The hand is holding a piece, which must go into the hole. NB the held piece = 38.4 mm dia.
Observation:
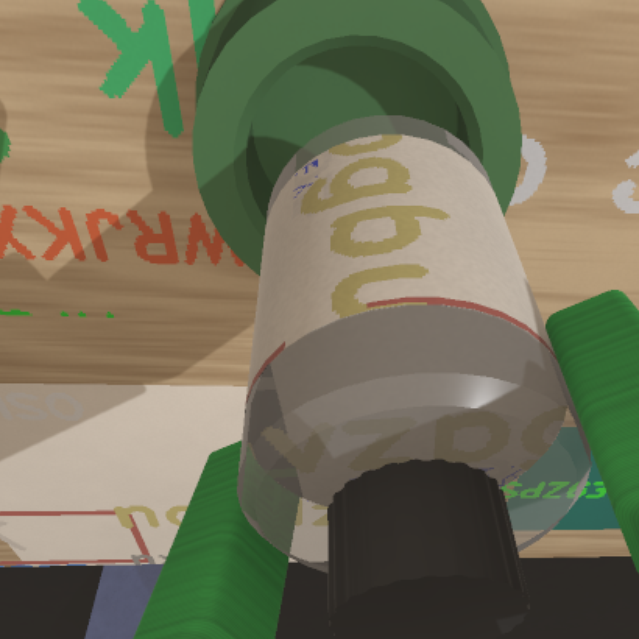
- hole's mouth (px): (359, 178)
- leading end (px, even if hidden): (381, 228)
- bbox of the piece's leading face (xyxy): [279, 124, 482, 308]
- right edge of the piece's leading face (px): (481, 216)
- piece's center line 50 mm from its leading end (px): (410, 466)
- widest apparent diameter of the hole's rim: 227 px
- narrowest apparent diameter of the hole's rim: 221 px
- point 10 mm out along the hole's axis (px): (362, 206)
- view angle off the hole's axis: 27 deg
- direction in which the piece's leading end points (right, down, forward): [-0.06, -0.77, 0.64]
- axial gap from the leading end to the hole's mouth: 13 mm
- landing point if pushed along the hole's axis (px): (376, 189)
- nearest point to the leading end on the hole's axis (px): (363, 217)
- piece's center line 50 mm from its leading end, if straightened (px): (410, 466)
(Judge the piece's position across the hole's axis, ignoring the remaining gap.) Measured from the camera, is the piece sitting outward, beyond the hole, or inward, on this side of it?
Outward
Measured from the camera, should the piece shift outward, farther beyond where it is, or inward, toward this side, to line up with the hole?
Inward
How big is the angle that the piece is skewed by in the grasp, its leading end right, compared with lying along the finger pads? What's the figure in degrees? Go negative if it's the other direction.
0
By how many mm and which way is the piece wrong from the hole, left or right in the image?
3 mm right
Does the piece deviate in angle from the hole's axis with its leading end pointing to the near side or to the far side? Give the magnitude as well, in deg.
0 deg
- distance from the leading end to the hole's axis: 4 mm
